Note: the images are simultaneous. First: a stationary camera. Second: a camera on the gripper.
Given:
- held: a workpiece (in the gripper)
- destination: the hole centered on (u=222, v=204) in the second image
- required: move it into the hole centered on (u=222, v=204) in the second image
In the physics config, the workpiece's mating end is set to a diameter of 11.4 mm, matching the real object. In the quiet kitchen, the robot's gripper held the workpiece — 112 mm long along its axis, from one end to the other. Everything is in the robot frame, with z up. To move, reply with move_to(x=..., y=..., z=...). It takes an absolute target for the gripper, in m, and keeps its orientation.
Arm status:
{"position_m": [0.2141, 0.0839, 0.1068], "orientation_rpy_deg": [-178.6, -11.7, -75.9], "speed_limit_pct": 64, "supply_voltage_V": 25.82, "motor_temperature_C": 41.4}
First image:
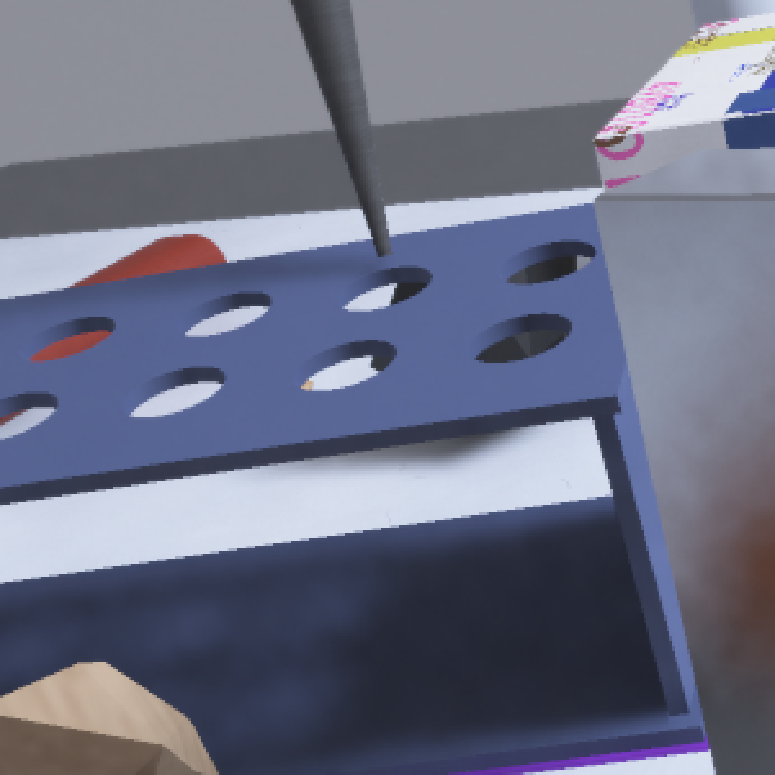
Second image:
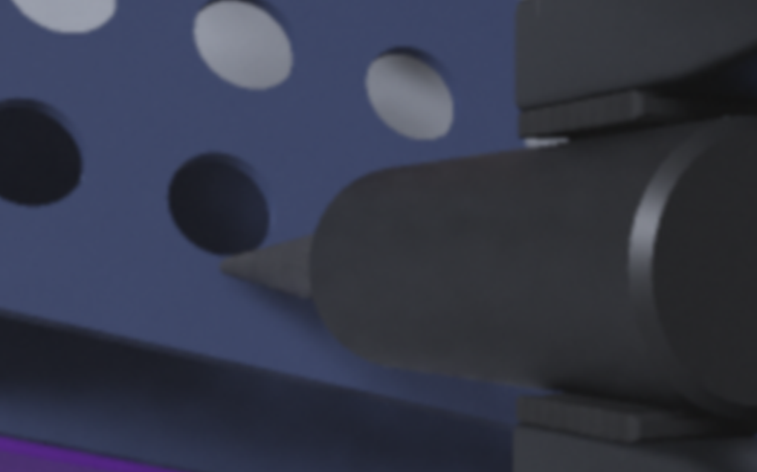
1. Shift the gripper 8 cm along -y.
move_to(x=0.2141, y=0.0039, z=0.1068)
